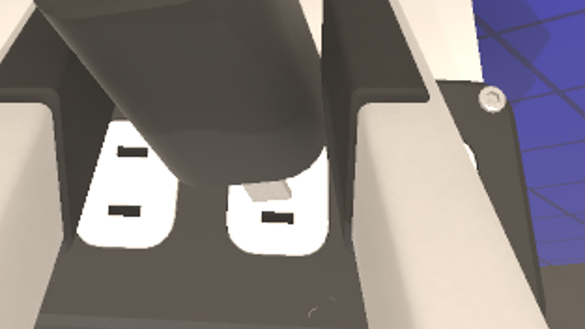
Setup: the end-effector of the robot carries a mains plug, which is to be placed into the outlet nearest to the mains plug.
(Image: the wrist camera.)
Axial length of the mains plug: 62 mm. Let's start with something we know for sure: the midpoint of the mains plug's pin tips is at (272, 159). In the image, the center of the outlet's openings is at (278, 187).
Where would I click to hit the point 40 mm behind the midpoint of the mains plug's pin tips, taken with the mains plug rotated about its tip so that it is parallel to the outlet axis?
(277, 59)
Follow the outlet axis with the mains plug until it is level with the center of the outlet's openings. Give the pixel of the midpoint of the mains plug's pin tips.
(269, 221)
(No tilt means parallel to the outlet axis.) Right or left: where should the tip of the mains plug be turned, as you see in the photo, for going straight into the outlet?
left
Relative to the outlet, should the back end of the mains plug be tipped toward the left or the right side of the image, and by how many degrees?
Toward the right side, 14 degrees
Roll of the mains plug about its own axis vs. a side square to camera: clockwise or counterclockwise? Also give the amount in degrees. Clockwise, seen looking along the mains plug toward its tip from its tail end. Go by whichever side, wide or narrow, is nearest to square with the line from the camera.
Clockwise, 27°
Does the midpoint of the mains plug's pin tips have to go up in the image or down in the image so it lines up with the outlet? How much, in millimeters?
Up, 7 mm
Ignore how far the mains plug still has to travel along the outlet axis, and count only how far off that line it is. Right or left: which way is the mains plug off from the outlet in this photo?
It's off to the left.
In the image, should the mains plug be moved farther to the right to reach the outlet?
Yes
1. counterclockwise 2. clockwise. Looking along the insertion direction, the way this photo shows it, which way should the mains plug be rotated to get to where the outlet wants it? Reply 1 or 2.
2
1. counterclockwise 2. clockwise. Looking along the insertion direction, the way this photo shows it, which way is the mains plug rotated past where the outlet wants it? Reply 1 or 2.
1
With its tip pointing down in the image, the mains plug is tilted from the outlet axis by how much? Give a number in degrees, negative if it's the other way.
7
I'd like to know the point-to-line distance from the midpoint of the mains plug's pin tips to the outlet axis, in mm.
7 mm
